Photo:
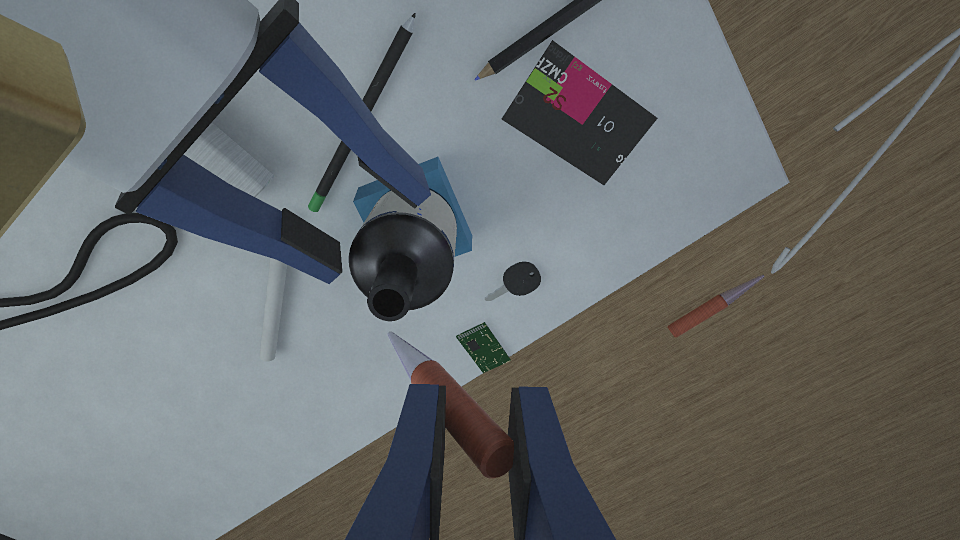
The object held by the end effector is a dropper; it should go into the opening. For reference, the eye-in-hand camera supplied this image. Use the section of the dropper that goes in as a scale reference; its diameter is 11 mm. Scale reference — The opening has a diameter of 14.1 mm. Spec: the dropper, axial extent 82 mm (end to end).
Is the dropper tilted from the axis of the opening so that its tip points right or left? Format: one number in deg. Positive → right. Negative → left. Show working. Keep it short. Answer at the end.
Tip at (390, 333)
50 mm back along its center line: (446, 398)
If it were straight, that would be at (365, 419)
The difference has a component of 72.4 px right
At about 3.22 px/mm, that's 72.4 / 3.22 = 22.5 mm
Its tail end leans asin(22.5 / 50) = 27° that way, so its tip points left
Final answer: -27
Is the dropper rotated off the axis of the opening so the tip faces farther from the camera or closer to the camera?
Farther
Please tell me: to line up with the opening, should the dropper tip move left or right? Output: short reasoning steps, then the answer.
Tip at (390, 333), opening at (388, 303)
Gap along the axis ≈ 25.8 mm
Pushed straight in, it lands at (398, 303)
Its miss has a component of 10.1 px right
Scale that way ≈ 2.27 px/mm
Offset = 10.1 / 2.27 = 4.4 mm
Final answer: Left
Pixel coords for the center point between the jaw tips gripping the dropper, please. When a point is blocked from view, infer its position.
(477, 418)
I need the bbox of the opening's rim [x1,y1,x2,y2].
[372, 288, 404, 316]
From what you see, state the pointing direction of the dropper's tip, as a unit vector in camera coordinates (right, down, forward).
[-0.51, -0.30, 0.81]
